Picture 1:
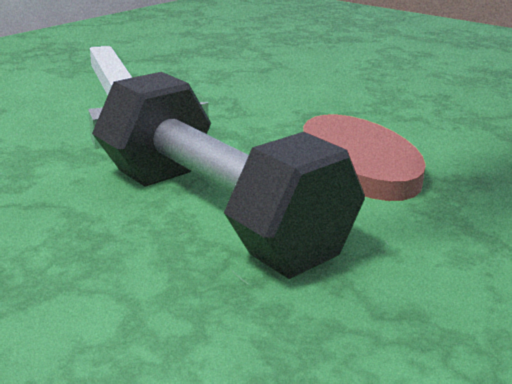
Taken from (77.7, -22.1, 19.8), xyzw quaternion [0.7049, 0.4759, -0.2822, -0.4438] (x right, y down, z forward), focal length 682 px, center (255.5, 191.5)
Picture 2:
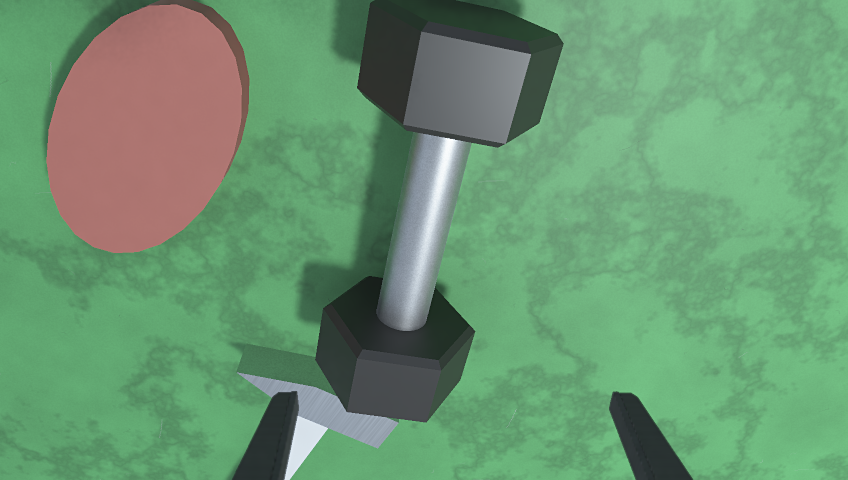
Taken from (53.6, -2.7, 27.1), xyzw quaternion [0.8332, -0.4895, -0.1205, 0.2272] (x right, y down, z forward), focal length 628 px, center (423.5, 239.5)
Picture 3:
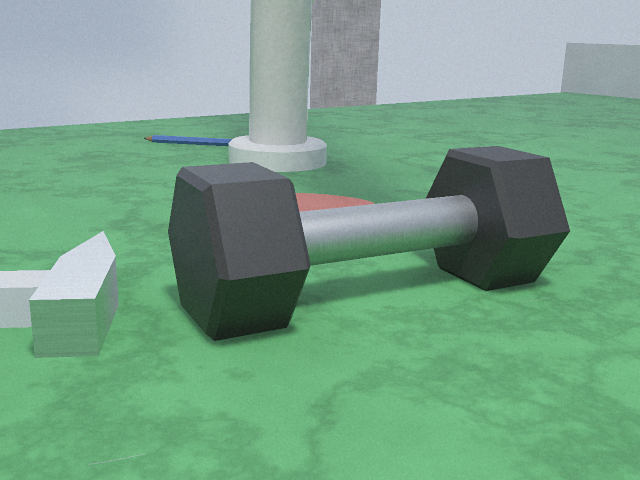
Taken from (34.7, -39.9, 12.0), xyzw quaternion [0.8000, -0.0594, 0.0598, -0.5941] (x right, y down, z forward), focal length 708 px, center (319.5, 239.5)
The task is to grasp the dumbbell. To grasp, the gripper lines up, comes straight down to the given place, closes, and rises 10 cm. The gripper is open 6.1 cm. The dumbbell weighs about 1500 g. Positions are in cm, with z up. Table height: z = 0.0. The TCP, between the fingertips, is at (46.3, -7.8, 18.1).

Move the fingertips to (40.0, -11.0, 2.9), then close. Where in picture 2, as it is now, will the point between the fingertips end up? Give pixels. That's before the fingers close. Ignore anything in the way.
(422, 278)

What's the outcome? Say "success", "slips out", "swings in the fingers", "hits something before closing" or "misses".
swings in the fingers
